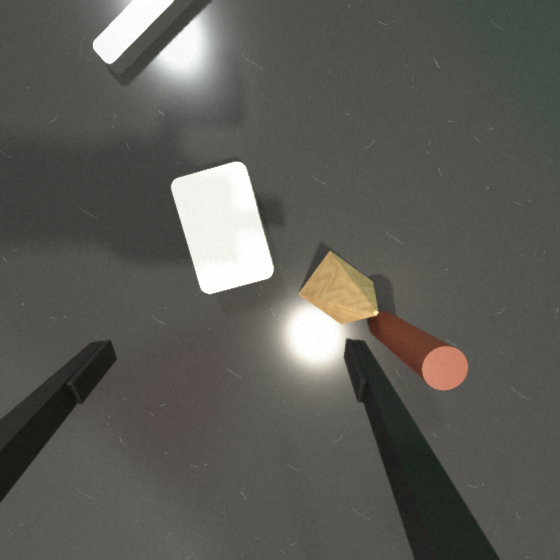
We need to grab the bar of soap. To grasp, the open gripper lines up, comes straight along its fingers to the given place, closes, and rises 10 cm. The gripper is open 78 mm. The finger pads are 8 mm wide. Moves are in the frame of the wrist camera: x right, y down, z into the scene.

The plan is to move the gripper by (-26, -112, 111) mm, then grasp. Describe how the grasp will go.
A finger catches its edge, and pushes it aside.

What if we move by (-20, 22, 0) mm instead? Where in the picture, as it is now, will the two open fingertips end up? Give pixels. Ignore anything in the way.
(56, 413) and (286, 412)

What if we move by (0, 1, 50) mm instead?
(172, 326) and (321, 325)

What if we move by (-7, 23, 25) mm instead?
(133, 387) and (314, 386)

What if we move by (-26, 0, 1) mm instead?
(41, 348) and (268, 346)
